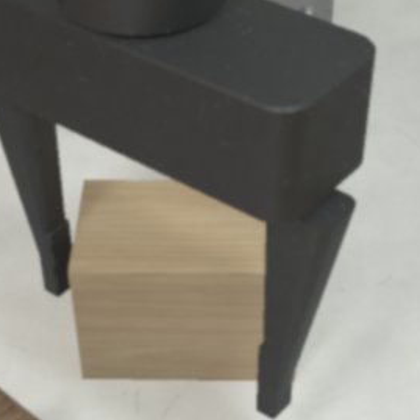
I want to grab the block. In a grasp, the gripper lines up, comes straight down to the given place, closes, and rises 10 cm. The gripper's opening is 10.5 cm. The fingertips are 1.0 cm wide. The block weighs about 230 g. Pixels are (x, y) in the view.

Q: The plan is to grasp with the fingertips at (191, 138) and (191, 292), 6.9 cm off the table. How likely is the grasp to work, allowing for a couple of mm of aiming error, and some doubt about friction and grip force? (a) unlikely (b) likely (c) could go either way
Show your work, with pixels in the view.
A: Way in: clear.
Between the pads: nothing. They close 0.5 cm short of it.
Answer: a
